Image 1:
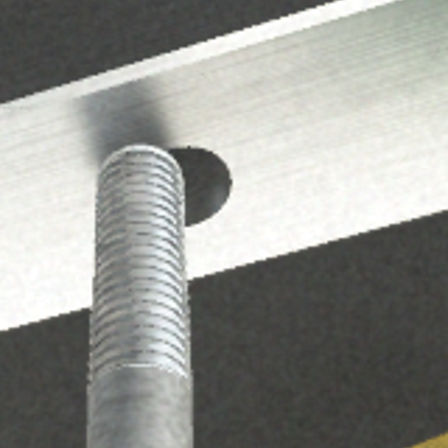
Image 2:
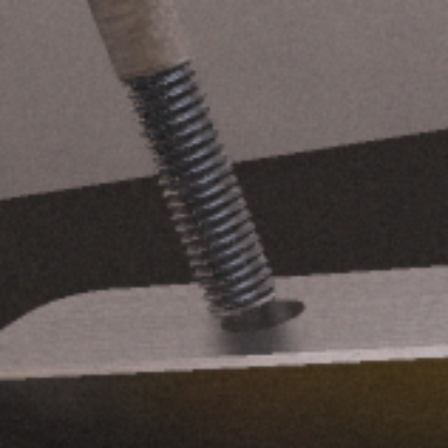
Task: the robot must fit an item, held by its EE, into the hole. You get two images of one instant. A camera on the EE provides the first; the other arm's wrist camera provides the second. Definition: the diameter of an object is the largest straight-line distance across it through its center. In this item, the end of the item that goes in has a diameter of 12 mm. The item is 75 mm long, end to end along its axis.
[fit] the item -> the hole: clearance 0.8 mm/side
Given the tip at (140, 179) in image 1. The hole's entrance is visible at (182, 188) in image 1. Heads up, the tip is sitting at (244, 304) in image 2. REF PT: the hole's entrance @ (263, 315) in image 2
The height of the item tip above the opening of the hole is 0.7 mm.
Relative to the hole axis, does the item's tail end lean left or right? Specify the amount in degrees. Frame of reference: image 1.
Left, 6°
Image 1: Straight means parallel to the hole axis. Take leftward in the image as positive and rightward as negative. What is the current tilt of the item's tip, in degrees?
-6°
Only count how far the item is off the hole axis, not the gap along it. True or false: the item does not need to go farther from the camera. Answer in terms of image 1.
False
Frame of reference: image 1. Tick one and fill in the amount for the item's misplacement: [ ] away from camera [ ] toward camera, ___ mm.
Toward camera, 3.4 mm
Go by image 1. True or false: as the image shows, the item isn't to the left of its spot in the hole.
False
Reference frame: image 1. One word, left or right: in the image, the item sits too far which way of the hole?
left
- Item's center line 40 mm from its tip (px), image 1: (140, 407)
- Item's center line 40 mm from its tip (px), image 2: (151, 57)
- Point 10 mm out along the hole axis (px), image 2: (245, 256)
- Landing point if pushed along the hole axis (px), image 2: (246, 308)
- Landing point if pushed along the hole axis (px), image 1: (139, 176)
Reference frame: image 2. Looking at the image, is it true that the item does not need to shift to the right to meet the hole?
No
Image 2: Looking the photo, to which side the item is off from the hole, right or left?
Left
